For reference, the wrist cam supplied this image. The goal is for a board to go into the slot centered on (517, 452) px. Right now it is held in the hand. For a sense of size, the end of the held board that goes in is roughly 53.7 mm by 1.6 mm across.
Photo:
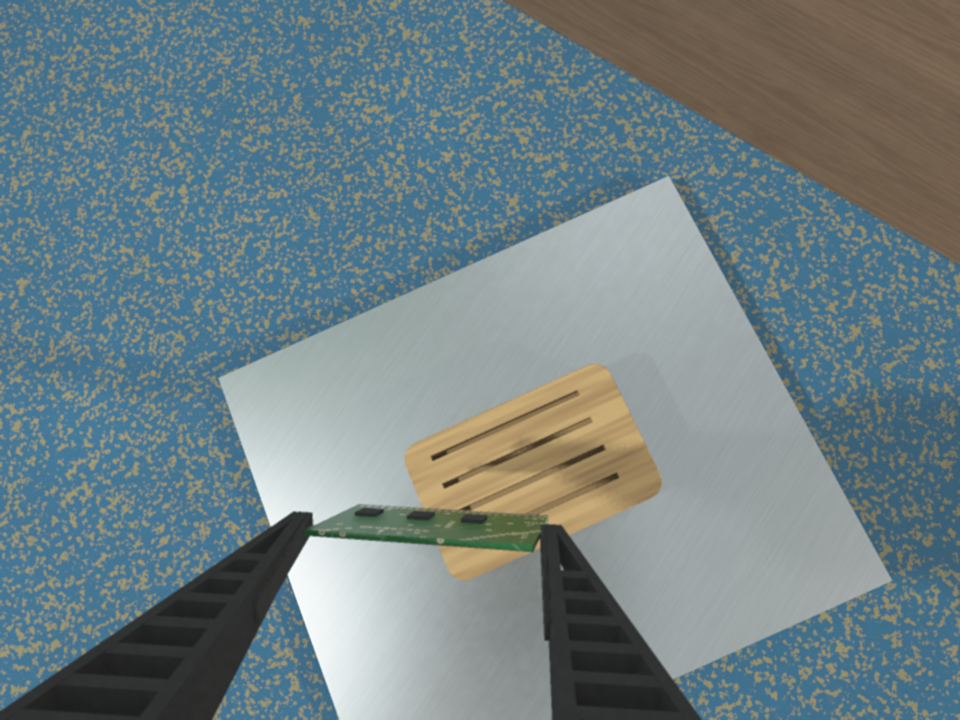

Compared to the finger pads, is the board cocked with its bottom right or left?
right
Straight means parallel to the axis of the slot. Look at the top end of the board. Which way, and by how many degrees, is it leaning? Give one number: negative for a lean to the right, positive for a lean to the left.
+6°
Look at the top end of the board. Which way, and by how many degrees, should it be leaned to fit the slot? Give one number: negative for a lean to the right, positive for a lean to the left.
-6°
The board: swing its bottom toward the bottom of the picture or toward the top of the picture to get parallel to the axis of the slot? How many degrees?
down, 9 degrees
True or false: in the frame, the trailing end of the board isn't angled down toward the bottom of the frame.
False
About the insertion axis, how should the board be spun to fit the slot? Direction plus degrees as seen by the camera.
CCW 26°
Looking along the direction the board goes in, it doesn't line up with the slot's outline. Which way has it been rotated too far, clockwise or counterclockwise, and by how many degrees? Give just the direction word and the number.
clockwise 26
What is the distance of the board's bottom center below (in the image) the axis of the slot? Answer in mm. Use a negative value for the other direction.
18.6
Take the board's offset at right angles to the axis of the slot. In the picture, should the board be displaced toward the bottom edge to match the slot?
No
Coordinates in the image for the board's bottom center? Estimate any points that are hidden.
[451, 512]
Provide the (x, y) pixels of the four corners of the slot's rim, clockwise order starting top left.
[442, 483], [589, 417], [592, 422], [444, 488]
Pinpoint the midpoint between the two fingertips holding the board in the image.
[425, 526]
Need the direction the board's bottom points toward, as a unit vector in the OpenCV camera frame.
[0.19, 0.03, 0.98]
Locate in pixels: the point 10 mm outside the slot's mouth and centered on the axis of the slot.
[516, 450]
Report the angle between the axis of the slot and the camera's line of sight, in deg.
4 degrees
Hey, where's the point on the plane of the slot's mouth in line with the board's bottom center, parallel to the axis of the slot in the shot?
[465, 510]
